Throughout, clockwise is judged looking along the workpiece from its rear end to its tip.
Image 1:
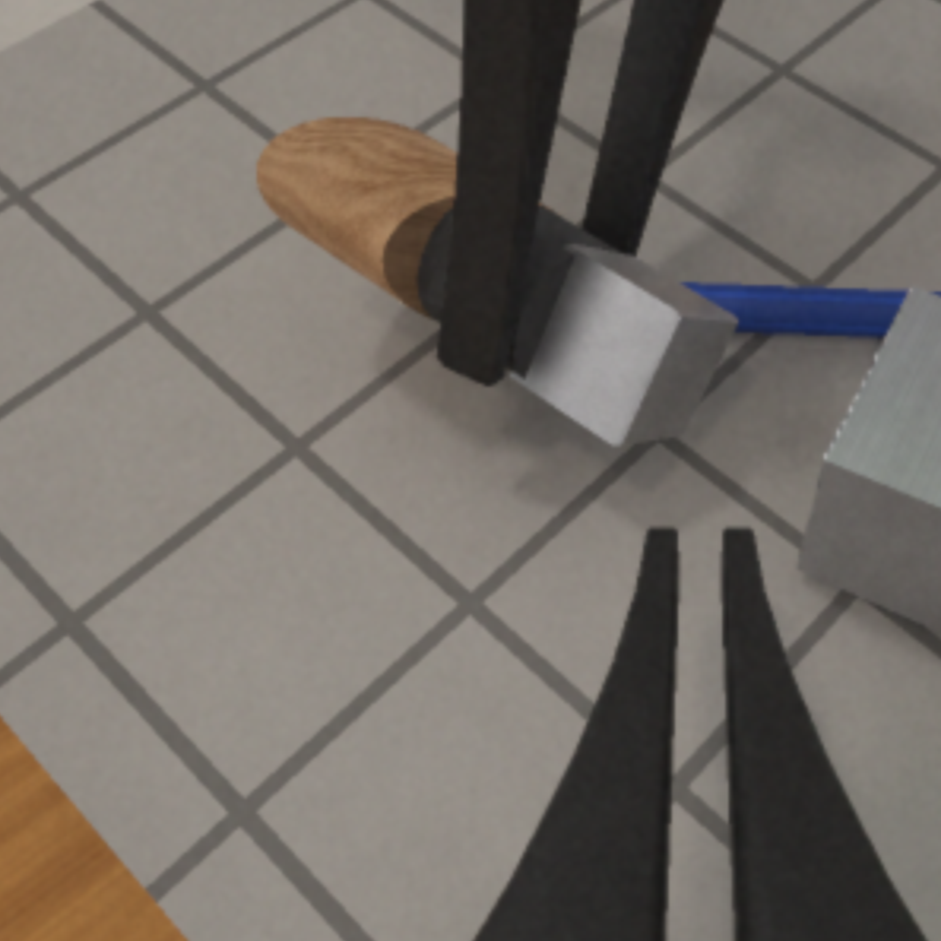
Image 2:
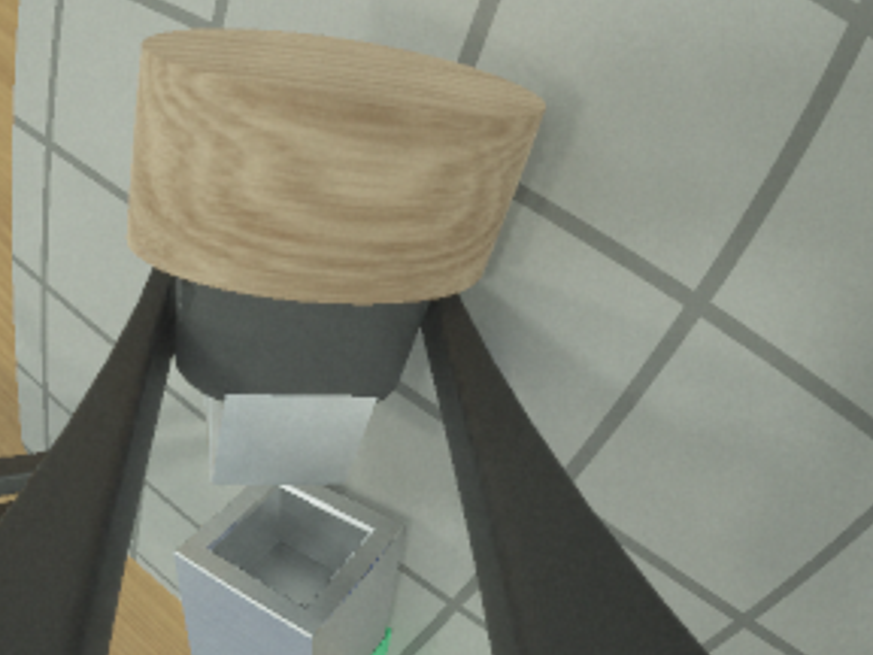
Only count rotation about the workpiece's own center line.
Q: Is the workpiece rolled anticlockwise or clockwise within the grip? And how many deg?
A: Anticlockwise, 8.7°
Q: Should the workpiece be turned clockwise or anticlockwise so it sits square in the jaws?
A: Clockwise
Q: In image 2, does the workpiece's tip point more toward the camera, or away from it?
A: Away
